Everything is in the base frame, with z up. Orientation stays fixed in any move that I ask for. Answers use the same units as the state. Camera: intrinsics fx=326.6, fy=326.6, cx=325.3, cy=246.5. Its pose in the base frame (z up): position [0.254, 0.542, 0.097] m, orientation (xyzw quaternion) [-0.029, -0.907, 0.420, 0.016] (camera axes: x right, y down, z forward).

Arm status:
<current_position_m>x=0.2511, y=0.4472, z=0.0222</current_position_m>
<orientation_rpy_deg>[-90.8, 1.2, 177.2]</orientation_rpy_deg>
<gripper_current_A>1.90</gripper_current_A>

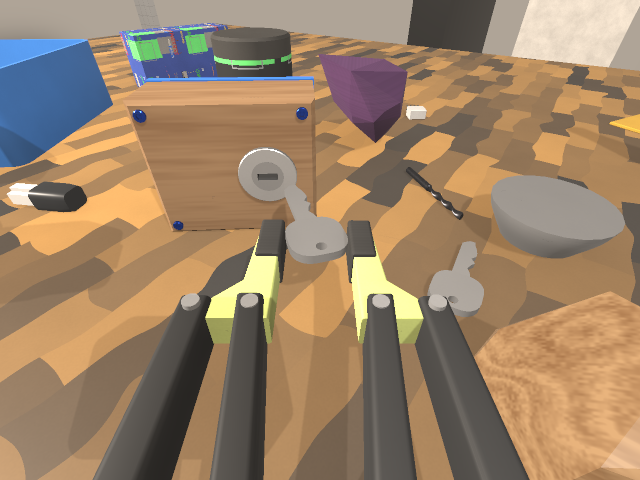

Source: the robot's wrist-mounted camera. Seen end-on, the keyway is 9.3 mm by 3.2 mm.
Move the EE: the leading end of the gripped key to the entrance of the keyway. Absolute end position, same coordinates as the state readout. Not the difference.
x=0.2625, y=0.4377, z=0.0228
